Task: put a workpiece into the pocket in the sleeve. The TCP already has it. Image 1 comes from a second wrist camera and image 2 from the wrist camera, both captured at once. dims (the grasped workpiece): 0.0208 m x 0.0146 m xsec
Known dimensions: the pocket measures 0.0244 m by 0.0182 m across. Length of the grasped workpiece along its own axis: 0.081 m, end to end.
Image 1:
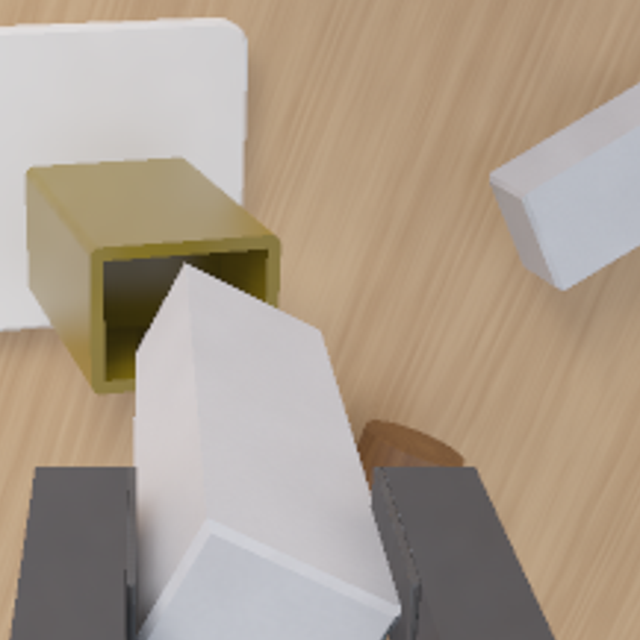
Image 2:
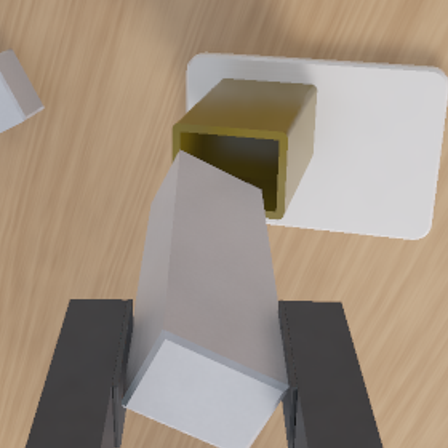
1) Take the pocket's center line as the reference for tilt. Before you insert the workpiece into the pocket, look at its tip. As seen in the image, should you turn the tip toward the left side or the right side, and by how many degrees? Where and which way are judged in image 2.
The right side, 15 degrees

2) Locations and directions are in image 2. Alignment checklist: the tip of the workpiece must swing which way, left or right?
right

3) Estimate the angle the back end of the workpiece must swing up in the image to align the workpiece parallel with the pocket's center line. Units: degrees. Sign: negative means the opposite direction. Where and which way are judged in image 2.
1

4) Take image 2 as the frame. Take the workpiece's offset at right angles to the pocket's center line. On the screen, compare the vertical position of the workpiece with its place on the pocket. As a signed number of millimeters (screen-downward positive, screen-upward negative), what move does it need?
-1 mm

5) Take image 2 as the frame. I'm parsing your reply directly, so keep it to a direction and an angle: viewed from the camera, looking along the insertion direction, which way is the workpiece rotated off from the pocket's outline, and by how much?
clockwise 27°

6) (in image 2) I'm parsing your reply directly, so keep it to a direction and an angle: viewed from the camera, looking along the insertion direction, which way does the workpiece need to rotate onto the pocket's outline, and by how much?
counterclockwise 27°

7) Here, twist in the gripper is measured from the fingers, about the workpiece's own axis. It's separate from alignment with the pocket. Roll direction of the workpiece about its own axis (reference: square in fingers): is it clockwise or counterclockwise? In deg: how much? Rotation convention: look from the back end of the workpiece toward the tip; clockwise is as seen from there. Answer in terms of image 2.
Clockwise, 27 deg
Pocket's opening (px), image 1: [185, 315]
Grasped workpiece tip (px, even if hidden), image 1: [227, 340]
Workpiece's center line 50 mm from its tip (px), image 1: [249, 492]
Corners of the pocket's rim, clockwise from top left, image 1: [103, 261], [268, 248], [263, 366], [104, 381]
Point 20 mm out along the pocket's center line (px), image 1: [226, 363]
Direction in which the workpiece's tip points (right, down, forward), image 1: [0.00, -0.44, 0.90]
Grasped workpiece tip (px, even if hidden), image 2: [206, 195]
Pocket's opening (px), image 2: [228, 171]
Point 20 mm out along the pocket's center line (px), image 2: [207, 200]
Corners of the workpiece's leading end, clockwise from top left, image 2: [181, 153], [256, 190], [229, 235], [156, 200]
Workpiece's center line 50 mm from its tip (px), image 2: [205, 299]
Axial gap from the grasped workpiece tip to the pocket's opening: 14 mm
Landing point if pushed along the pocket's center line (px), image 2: [220, 175]
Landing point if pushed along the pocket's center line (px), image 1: [197, 307]
